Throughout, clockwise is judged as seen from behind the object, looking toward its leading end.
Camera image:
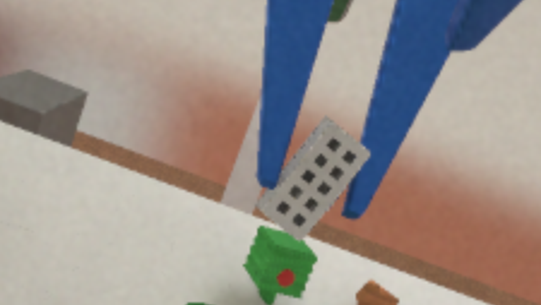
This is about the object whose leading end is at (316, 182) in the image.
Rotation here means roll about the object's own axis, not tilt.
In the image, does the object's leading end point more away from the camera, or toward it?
Toward
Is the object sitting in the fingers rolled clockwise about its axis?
No
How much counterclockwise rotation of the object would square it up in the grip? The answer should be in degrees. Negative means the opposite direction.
-18
